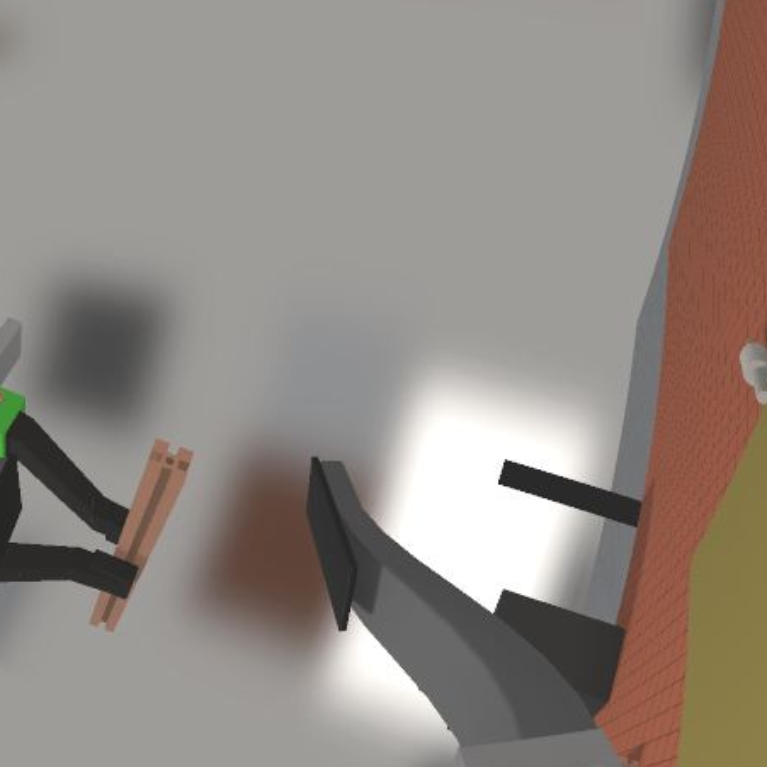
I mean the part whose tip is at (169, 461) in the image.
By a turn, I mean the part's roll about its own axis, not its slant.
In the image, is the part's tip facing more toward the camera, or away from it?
toward
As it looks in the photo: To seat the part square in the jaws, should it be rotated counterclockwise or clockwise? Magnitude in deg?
clockwise, 4 degrees
